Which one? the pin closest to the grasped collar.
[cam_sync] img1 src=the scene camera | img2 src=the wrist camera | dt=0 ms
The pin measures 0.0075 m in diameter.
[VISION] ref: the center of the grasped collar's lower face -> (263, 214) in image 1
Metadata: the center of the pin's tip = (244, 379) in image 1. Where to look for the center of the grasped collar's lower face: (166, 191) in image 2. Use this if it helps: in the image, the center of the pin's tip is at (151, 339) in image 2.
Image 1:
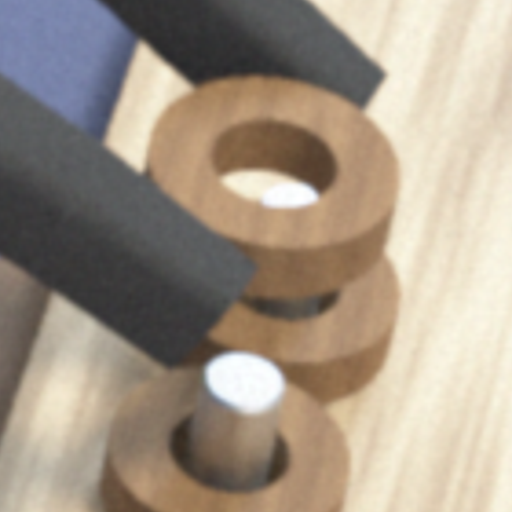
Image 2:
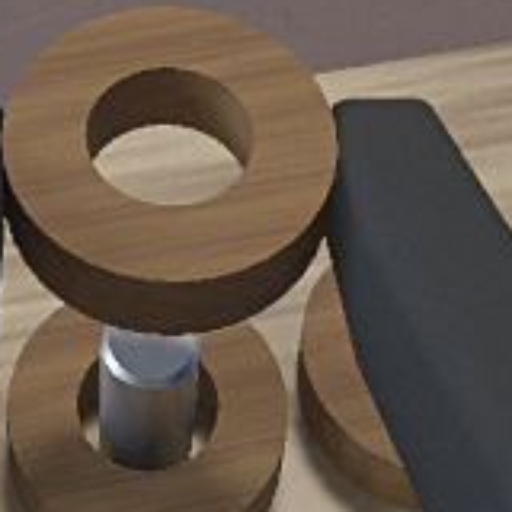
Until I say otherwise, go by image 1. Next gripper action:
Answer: It's lined up and straight, so push it straight on.
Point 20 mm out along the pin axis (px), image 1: (278, 215)
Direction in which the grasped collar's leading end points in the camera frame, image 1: [-0.06, 0.71, 0.70]
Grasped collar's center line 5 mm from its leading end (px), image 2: (169, 145)
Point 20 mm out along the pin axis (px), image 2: (160, 176)
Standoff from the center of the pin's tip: 19.9 mm
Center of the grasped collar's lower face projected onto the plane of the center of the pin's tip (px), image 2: (157, 353)
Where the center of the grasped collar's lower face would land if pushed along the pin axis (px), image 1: (230, 377)
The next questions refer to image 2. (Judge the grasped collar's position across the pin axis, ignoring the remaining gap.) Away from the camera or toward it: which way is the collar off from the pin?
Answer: toward
